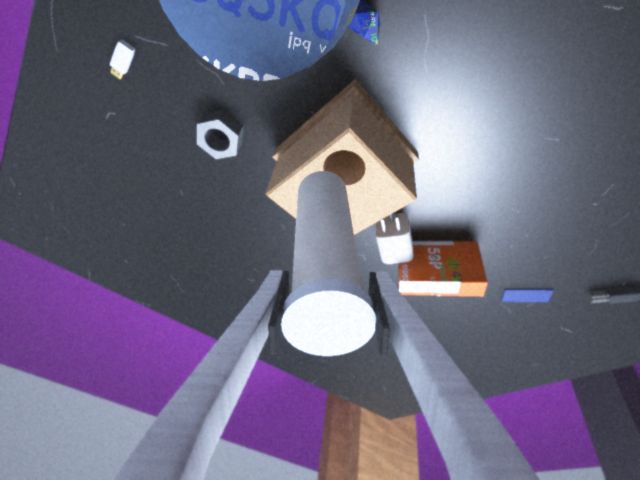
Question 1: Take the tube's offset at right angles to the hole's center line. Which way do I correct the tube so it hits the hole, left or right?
right
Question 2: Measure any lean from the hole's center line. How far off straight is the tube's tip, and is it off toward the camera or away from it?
12°, away from the camera
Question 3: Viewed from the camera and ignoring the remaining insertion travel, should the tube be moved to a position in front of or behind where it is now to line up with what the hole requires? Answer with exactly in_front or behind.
behind
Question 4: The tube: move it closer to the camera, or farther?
Farther
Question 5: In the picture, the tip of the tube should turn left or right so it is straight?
right
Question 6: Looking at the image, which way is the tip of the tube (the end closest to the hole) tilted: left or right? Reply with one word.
left
